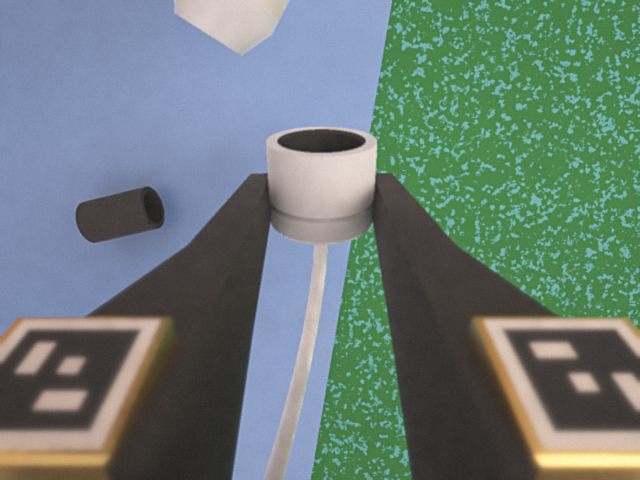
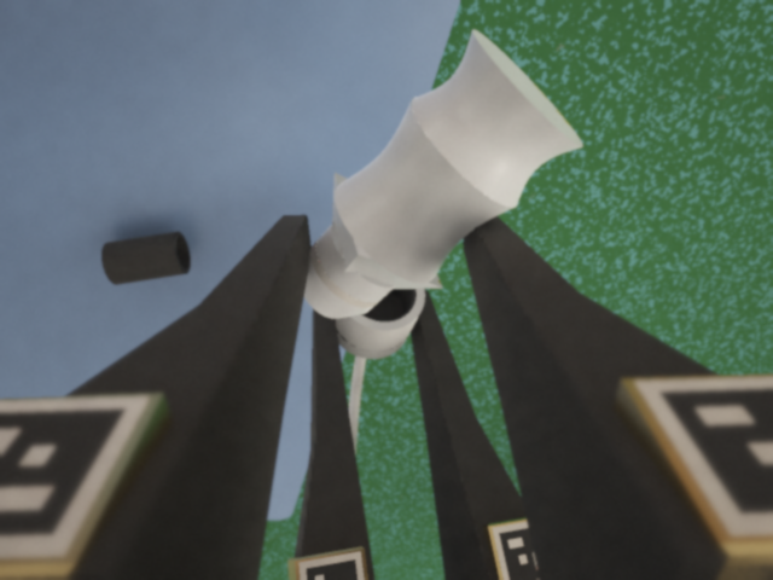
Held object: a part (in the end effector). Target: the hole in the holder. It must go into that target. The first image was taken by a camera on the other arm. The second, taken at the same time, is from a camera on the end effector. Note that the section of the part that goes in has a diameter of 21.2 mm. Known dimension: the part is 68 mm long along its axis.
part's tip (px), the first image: (209, 35)
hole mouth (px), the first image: (321, 140)
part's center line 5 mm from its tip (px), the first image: (220, 11)
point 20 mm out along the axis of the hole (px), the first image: (321, 56)
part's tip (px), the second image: (324, 295)
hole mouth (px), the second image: (381, 290)
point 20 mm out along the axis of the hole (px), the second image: (394, 255)
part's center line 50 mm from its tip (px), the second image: (463, 154)
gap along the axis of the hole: 2.5 cm
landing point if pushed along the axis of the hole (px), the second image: (316, 337)
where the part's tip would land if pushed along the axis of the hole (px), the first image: (223, 157)

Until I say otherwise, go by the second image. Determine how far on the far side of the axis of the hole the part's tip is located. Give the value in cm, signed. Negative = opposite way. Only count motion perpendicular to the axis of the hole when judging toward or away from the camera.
-2.2

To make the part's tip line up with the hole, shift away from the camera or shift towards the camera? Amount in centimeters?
away, 2.2 cm

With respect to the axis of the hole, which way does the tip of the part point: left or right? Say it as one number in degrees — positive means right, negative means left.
-25

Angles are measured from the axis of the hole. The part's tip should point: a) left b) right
b

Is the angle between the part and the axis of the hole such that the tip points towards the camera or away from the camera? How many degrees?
towards, 22°

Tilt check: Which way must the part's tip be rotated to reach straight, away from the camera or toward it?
The tip must be rotated 22° away from the camera.

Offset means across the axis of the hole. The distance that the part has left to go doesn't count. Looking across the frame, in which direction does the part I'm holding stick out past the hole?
To the left.

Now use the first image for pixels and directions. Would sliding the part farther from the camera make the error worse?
No

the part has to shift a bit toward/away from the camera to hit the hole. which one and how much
away, 13 mm

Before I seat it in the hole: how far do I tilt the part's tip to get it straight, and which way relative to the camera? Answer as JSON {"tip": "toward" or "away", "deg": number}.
{"tip": "away", "deg": 7}
